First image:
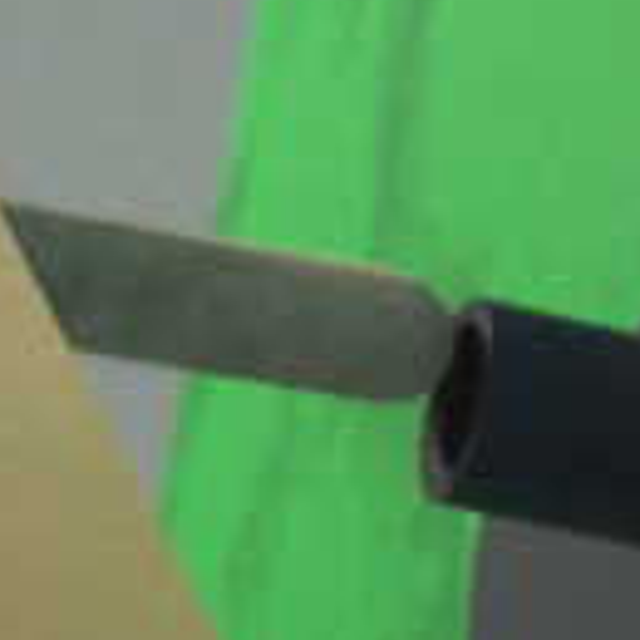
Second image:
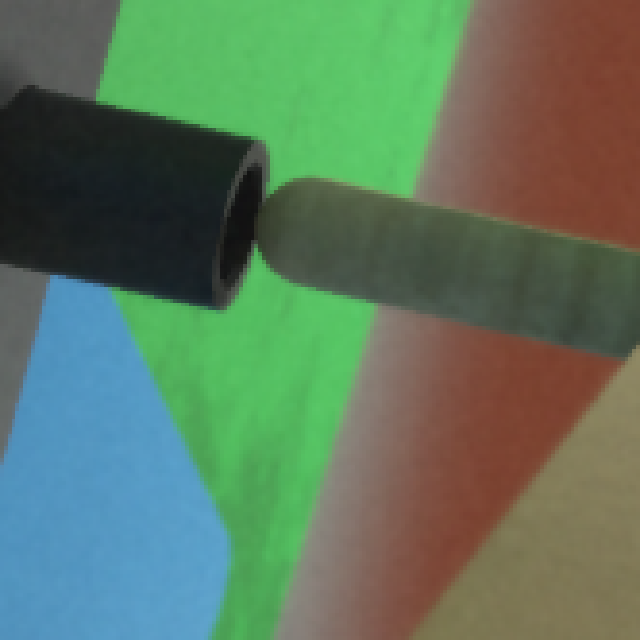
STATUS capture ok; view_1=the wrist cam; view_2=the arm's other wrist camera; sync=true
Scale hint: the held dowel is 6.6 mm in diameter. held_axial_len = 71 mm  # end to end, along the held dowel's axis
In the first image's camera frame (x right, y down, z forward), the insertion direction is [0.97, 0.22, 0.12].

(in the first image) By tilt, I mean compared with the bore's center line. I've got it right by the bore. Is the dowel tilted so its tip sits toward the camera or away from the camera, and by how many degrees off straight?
Tip away from the camera, 2°
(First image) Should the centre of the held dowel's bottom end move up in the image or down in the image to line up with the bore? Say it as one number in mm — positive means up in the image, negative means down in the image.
-2.3
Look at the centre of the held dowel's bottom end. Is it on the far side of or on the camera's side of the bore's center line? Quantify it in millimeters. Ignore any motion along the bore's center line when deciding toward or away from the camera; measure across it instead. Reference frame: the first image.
far side, 2.1 mm
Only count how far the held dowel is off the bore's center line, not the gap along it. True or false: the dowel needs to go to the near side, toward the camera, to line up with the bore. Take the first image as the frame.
True
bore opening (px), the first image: x=454, y=399
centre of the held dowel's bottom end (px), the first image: x=449, y=348
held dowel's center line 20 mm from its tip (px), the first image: x=52, y=277
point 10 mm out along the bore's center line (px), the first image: x=255, y=354
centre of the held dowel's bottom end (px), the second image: x=259, y=219
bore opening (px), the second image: x=242, y=225
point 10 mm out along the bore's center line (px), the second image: x=415, y=264
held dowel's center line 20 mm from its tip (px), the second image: x=591, y=296
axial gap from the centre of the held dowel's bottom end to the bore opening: 0.2 mm
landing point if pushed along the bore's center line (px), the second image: x=255, y=218
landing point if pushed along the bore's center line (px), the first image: x=453, y=349
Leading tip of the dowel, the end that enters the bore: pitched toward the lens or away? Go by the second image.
Away
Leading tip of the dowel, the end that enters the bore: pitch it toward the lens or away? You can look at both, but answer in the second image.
Toward the lens
